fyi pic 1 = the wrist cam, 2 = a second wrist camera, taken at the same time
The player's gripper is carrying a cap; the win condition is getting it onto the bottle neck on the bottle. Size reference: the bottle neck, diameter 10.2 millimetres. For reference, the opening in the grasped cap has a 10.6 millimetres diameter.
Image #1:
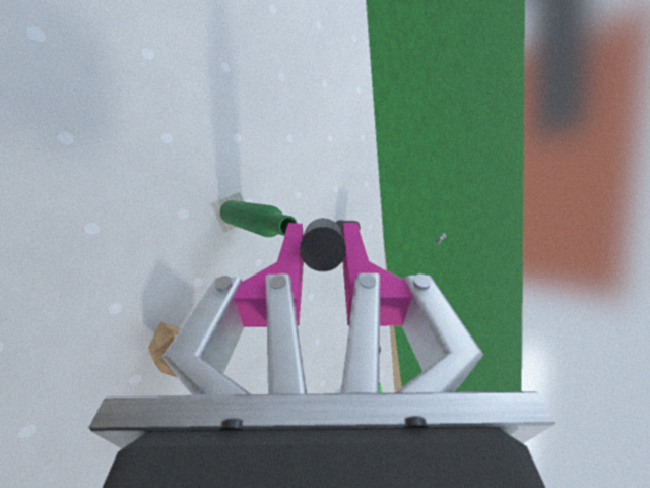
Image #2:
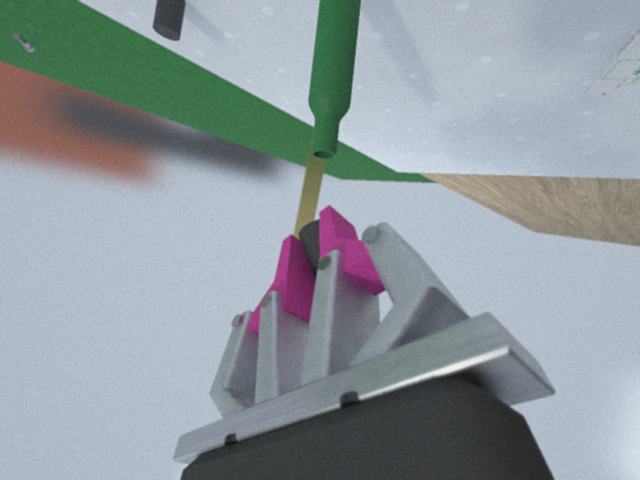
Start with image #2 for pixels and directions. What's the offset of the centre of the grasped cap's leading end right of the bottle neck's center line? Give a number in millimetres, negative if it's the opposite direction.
0

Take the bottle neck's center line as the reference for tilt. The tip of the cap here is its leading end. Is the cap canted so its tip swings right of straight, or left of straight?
Left

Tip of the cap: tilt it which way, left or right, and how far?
26° to the right

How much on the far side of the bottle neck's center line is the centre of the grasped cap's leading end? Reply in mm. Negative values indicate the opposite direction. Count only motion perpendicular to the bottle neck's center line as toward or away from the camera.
-1

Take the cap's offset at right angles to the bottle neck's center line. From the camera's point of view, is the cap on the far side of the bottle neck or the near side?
The near side

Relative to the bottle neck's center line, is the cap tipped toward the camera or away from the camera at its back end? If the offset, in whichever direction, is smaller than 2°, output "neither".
toward

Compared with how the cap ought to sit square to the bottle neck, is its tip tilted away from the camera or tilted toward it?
Away from the camera
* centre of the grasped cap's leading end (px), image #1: (322, 236)
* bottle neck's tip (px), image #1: (288, 226)
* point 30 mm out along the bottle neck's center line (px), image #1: (324, 235)
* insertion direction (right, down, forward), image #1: [-0.57, -0.14, 0.81]
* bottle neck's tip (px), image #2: (323, 155)
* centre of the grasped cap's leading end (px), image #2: (315, 228)
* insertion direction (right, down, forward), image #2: [0.11, -0.99, 0.08]
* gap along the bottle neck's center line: 30 mm
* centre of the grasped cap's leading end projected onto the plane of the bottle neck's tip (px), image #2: (324, 154)
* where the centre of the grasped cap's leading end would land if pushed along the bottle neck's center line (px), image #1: (287, 227)
